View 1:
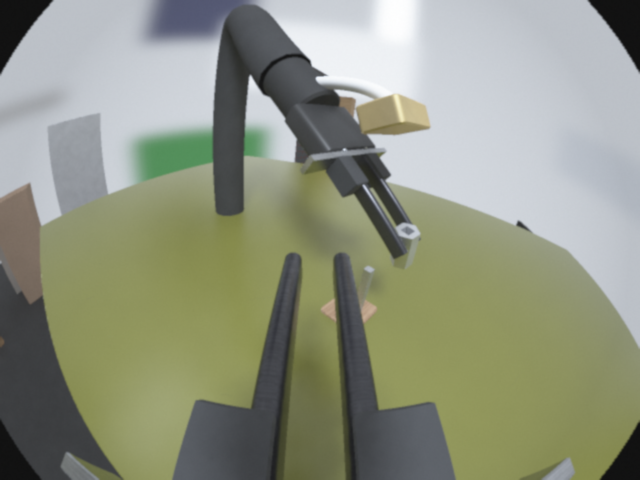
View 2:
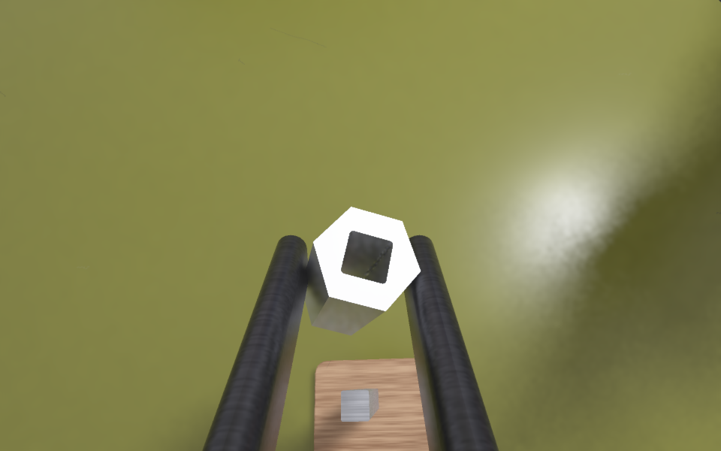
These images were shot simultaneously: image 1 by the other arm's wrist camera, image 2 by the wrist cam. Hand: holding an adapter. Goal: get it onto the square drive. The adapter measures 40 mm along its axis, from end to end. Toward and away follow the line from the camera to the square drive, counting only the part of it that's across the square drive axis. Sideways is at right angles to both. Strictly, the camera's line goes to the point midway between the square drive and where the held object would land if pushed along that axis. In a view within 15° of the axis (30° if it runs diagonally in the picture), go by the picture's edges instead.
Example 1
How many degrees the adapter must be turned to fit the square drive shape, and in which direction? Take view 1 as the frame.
14° counterclockwise
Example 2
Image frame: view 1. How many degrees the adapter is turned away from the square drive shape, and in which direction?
14° clockwise
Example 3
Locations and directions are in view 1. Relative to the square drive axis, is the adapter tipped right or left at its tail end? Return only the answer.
left
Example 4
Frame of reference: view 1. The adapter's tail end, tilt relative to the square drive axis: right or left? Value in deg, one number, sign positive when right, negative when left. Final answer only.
-5
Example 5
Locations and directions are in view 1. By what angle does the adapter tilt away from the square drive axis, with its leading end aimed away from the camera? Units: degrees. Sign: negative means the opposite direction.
16
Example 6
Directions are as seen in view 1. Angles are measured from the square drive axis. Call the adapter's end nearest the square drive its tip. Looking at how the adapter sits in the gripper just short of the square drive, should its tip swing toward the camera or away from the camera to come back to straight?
Its tip should swing 16° toward the camera.
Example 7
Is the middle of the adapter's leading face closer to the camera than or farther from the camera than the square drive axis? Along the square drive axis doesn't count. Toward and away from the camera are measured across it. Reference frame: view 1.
closer
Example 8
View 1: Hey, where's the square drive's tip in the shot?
(369, 269)
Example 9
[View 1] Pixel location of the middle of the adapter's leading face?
(400, 261)
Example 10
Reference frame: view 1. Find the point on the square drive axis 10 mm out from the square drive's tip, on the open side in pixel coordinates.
(371, 261)
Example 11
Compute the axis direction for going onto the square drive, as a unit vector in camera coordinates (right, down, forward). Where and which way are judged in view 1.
[-0.11, 0.86, 0.50]
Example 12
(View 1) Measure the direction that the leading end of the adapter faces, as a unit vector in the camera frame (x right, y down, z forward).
[0.08, 0.73, 0.68]
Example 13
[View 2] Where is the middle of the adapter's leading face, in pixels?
(339, 296)
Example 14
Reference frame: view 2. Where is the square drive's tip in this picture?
(355, 405)
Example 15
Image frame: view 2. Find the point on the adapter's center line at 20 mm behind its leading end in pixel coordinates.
(351, 280)
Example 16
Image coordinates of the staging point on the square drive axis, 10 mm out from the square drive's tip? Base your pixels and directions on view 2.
(351, 407)
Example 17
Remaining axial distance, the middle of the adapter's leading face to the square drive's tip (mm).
26.6 mm
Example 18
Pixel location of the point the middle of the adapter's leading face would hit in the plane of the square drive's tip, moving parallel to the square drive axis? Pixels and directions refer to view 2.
(349, 311)
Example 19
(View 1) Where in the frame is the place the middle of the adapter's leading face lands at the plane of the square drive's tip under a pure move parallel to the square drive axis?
(393, 281)
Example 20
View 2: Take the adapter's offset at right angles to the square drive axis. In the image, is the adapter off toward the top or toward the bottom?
Top
